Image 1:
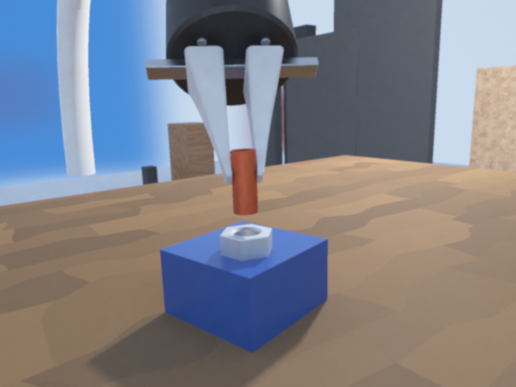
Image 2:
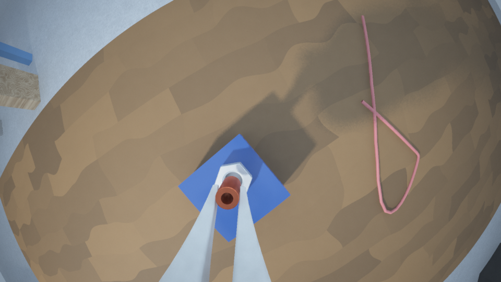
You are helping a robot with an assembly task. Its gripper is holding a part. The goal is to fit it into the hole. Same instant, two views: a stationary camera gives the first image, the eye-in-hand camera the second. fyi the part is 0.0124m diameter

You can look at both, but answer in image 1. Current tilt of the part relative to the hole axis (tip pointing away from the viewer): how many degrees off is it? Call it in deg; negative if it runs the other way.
0
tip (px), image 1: (245, 212)
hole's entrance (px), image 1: (246, 231)
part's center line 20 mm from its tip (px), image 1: (244, 172)
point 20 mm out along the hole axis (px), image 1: (244, 192)
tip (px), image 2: (231, 185)
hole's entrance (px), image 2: (233, 181)
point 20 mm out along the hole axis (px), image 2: (230, 188)
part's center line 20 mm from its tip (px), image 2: (228, 193)
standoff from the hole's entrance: 10 mm
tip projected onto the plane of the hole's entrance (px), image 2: (232, 181)
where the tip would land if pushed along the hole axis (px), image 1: (246, 231)
